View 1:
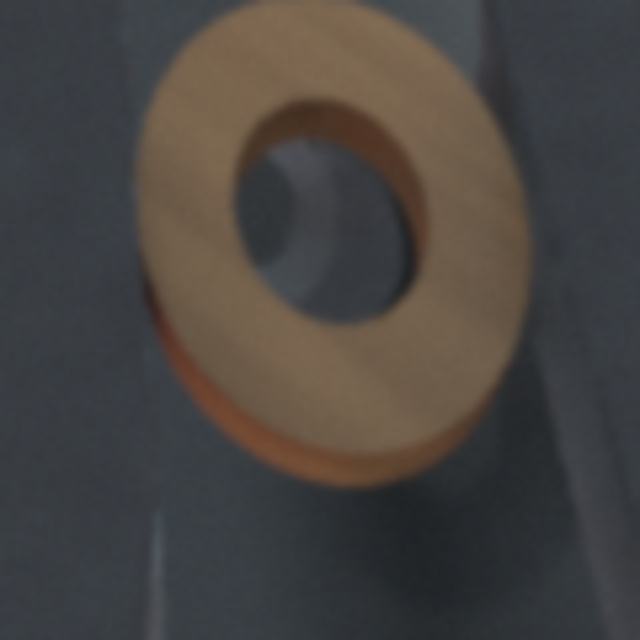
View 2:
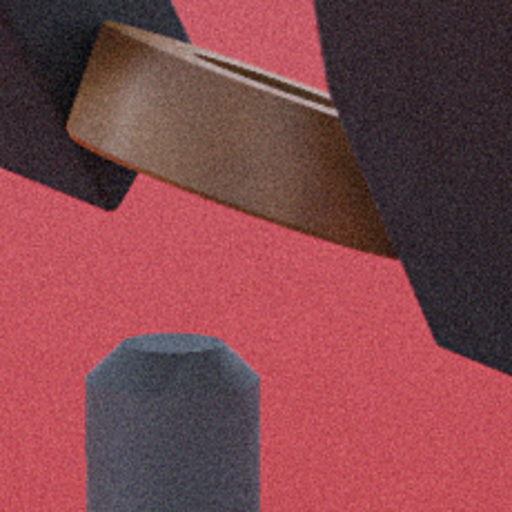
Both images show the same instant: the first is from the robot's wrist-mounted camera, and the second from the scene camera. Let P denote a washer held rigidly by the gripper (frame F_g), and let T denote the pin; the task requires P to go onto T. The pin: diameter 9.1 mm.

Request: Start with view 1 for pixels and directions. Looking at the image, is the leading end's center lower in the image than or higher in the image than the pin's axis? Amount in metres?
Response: Lower, 0.002 m
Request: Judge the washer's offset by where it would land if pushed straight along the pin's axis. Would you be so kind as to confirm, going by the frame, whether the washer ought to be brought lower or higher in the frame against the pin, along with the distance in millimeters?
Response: Higher, 2 mm
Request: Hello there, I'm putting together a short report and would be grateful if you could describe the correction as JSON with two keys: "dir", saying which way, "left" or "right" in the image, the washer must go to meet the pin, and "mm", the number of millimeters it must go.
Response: {"dir": "left", "mm": 5}
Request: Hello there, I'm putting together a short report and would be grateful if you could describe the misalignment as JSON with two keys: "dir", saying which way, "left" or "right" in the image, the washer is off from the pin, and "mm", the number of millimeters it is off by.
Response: {"dir": "right", "mm": 5}
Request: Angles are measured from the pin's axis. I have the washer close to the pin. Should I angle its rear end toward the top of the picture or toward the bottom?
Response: Bottom
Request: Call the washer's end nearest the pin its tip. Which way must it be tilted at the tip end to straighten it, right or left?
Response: right
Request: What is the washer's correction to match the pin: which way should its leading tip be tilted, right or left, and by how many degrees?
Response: Right, 15 degrees
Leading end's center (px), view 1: x=322, y=246
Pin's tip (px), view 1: x=249, y=207
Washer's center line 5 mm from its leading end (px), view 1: x=328, y=213
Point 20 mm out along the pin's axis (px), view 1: x=161, y=171
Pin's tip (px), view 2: x=172, y=342
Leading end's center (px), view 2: x=245, y=197
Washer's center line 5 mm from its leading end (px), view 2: x=278, y=103
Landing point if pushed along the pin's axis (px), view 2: x=244, y=360
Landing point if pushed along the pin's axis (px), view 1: x=350, y=257
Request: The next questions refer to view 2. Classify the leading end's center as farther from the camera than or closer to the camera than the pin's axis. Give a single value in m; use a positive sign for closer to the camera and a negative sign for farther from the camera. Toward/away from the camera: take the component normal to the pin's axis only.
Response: 0.005
